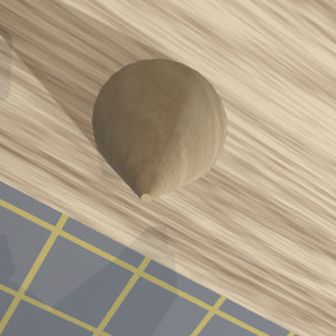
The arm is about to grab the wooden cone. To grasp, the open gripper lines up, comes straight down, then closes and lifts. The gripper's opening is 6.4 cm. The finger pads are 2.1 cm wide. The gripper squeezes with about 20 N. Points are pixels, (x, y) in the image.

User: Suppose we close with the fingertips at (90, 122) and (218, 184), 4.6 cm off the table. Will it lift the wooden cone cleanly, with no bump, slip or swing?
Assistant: Yes
